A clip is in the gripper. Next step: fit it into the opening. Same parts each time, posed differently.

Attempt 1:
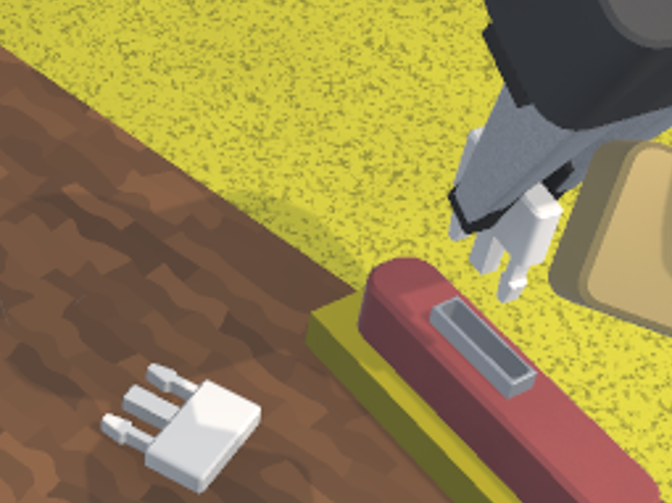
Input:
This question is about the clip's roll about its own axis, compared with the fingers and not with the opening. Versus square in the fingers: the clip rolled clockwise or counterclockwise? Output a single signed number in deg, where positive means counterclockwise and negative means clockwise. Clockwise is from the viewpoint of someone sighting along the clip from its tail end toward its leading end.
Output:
0
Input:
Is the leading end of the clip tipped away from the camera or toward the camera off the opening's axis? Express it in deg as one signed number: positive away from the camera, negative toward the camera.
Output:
1
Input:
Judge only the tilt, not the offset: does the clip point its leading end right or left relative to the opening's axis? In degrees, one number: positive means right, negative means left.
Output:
-2
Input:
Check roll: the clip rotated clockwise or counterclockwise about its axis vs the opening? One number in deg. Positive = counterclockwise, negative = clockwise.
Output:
-7
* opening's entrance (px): (484,338)
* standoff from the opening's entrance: 28.7 mm

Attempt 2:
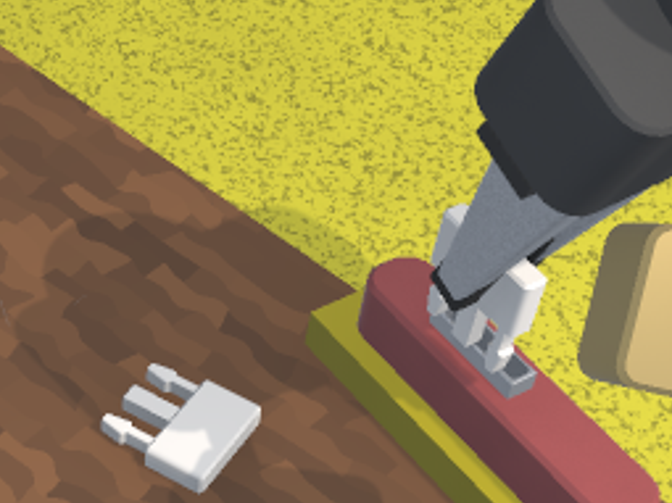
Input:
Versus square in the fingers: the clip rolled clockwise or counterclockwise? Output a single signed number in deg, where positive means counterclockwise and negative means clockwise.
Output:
0
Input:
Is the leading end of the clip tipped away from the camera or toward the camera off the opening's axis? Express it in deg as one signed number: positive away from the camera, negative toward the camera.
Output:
-1
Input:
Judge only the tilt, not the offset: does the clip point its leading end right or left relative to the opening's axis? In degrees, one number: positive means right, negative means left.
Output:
-1
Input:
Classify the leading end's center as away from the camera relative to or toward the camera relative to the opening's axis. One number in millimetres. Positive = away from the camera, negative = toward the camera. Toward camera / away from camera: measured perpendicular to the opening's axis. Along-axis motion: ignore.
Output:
-6.9
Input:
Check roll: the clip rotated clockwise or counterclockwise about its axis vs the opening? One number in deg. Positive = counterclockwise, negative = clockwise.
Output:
1
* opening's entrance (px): (484,338)
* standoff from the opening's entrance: 5.1 mm

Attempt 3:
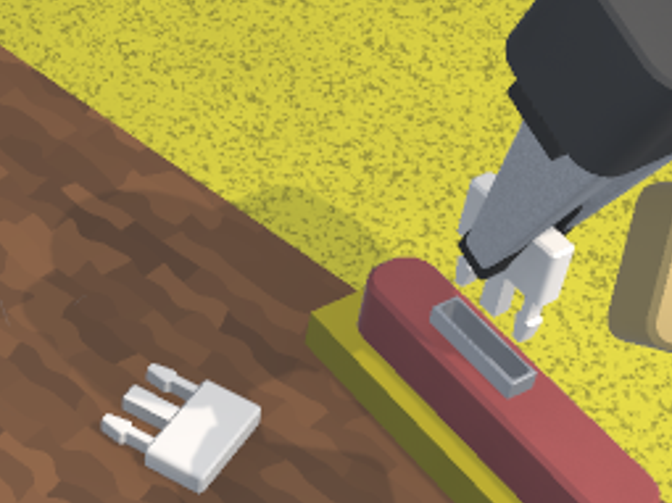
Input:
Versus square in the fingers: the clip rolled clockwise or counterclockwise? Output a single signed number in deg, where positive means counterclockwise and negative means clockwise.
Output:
0
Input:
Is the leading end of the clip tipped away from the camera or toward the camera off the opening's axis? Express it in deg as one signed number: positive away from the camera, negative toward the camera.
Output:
0
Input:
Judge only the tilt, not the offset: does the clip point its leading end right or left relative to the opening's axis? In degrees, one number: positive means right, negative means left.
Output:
0
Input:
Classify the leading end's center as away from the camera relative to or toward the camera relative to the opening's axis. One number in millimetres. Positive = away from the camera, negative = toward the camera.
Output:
0.0
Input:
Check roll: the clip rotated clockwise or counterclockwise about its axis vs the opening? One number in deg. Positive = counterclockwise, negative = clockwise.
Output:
0
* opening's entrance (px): (484,338)
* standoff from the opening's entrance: 13.1 mm

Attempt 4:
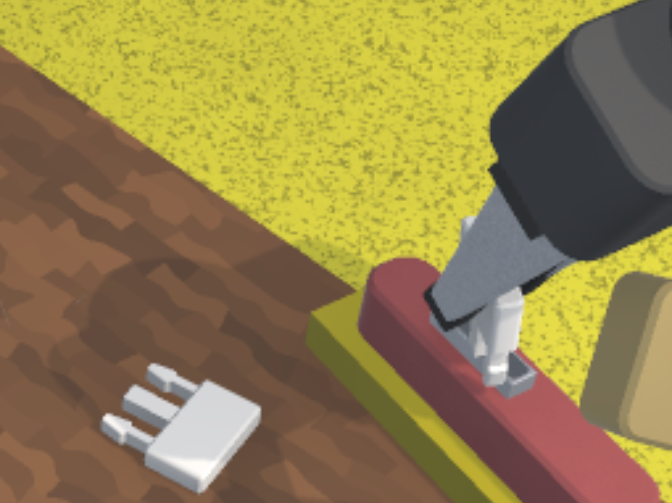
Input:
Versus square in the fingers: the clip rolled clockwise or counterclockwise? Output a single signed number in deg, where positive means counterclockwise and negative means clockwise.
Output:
-24
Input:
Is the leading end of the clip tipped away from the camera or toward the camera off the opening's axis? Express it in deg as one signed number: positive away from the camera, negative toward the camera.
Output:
4
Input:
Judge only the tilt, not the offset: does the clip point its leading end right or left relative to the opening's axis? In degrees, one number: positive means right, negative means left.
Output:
6
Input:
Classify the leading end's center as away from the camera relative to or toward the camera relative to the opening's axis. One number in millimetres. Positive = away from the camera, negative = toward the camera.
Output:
-4.9
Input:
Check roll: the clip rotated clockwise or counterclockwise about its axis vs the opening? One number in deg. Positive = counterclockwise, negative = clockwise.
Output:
-24
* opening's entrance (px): (484,338)
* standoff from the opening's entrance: 0.7 mm

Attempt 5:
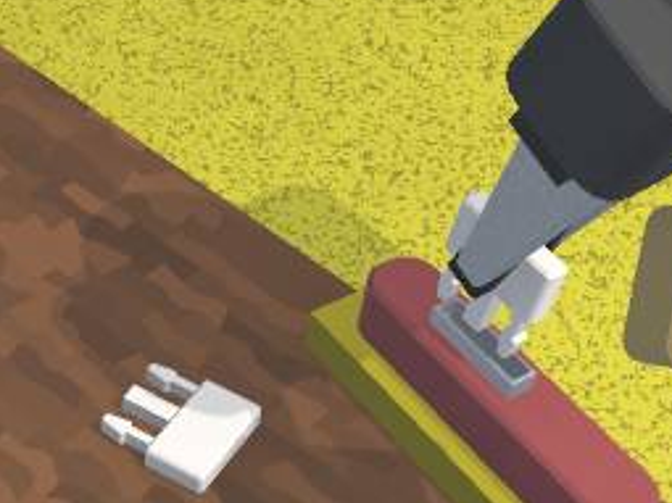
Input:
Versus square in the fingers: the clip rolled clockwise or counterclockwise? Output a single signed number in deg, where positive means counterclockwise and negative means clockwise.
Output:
0
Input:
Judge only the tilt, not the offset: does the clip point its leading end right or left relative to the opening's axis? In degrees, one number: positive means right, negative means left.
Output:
-6
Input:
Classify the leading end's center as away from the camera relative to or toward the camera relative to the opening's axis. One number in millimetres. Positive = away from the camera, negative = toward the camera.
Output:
0.8
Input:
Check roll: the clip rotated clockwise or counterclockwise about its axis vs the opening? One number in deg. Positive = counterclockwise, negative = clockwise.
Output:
4
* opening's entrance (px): (484,338)
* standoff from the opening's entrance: 4.7 mm

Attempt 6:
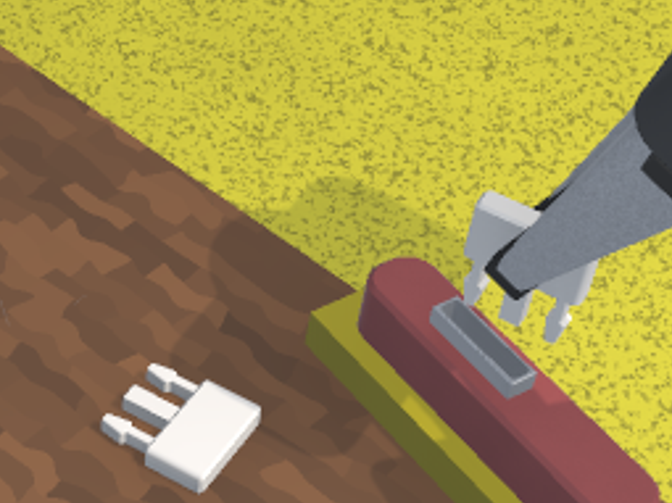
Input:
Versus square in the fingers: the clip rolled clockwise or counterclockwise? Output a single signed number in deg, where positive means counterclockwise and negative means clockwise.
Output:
0
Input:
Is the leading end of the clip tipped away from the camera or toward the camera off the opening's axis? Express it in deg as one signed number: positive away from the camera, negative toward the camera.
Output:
0
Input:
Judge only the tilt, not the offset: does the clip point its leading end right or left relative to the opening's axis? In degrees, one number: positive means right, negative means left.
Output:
1
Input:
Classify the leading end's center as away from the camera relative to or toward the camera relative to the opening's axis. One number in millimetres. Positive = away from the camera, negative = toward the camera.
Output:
-0.5
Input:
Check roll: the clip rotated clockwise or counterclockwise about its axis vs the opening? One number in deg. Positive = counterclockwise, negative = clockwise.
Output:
24
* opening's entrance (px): (484,338)
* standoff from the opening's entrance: 11.8 mm
